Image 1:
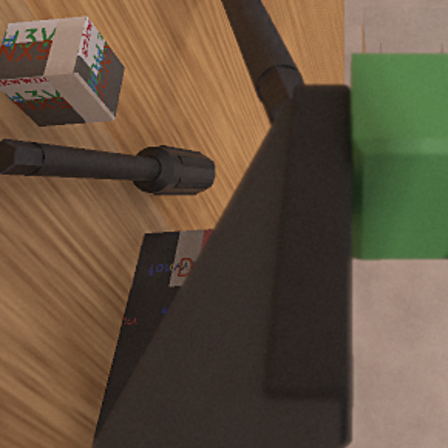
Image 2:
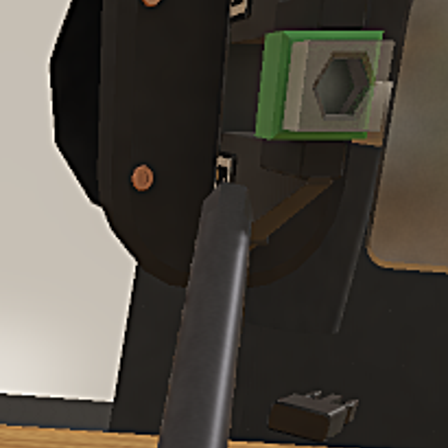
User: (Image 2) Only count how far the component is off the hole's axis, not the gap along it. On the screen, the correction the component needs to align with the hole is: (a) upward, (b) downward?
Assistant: (a) upward
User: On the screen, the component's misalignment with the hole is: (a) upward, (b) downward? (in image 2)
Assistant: (b) downward
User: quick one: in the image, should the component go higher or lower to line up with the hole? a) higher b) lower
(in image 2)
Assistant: a
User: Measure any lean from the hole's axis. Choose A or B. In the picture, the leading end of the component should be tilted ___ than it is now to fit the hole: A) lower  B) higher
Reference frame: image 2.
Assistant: A
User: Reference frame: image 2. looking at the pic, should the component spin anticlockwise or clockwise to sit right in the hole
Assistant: anticlockwise
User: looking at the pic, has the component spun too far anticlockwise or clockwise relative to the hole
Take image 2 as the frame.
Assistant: clockwise
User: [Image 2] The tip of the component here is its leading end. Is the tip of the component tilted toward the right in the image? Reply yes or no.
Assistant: yes
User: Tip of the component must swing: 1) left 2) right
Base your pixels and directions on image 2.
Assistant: 1
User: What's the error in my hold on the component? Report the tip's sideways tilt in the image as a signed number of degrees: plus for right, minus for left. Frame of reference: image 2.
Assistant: 12°
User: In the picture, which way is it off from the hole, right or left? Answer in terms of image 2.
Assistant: left
